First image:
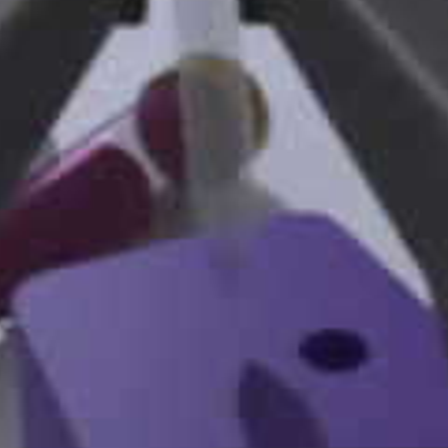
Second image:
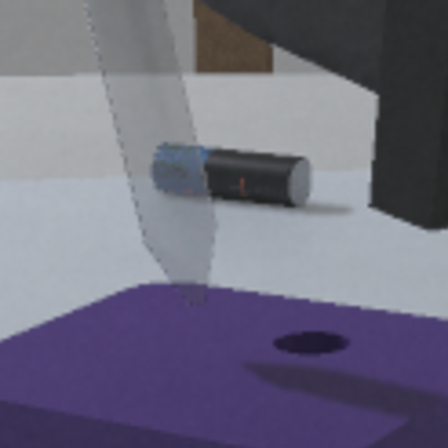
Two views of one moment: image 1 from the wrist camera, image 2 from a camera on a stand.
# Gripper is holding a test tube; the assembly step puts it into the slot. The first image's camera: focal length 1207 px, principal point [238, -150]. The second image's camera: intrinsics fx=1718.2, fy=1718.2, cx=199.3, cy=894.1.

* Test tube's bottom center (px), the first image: [232, 290]
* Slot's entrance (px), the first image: [333, 350]
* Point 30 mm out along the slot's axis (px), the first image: [332, 124]
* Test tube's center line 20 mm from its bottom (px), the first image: [217, 130]
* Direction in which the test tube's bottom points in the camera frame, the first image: [0.10, 0.99, -0.08]
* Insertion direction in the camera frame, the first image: [0.02, 0.98, 0.21]
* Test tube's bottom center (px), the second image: [197, 303]
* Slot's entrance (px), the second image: [312, 343]
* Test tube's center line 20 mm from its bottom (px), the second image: [151, 113]
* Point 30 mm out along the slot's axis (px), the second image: [314, 54]
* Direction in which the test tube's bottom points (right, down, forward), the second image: [0.25, 0.90, 0.36]
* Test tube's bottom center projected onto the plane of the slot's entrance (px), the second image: [198, 353]
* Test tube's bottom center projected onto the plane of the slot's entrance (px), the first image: [233, 329]
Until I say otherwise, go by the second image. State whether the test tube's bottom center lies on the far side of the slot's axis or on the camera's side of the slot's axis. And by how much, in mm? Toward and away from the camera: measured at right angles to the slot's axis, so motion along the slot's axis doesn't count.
2.9 mm to the camera's side
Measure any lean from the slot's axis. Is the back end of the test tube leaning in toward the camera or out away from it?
away
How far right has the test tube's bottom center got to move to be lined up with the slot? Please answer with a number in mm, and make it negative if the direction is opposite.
12.9
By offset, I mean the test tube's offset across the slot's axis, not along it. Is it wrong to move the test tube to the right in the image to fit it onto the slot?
No
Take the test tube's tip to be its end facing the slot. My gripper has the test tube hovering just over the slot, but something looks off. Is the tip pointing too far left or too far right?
Too far right.
